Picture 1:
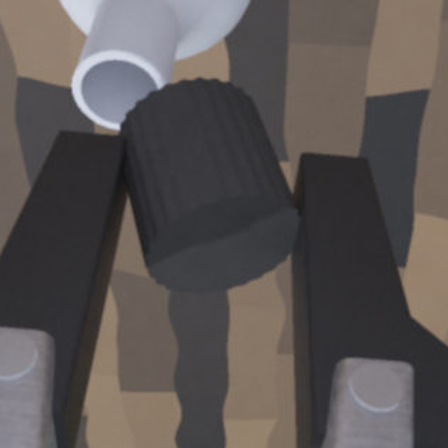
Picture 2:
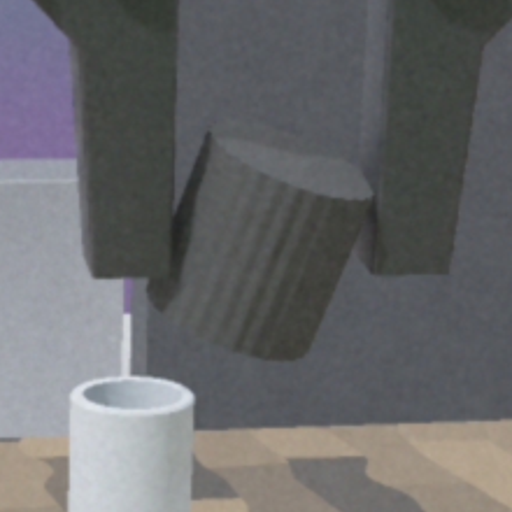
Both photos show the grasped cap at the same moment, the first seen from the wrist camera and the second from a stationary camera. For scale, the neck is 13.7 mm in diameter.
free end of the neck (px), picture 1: (119, 93)
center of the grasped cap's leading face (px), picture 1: (188, 132)
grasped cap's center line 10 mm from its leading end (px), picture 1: (206, 188)
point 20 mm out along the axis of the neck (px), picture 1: (95, 187)
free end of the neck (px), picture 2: (132, 394)
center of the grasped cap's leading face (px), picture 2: (227, 318)
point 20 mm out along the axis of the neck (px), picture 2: (136, 216)
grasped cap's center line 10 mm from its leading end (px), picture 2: (260, 237)
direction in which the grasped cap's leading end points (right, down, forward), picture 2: [-0.33, 0.83, 0.45]
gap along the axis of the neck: 8.3 mm
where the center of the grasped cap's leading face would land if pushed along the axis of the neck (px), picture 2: (224, 391)
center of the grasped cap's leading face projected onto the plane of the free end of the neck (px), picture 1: (193, 96)
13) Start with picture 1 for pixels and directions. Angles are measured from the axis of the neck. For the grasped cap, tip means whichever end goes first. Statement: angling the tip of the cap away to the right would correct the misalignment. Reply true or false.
true
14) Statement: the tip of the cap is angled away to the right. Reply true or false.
false
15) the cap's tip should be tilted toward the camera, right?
no
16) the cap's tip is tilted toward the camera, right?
yes
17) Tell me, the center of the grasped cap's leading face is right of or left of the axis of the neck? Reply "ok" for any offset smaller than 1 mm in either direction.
right
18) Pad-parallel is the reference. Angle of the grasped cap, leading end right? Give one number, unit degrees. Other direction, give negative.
-18
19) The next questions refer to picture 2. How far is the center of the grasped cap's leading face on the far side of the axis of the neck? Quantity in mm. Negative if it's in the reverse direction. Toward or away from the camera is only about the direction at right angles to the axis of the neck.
2.1
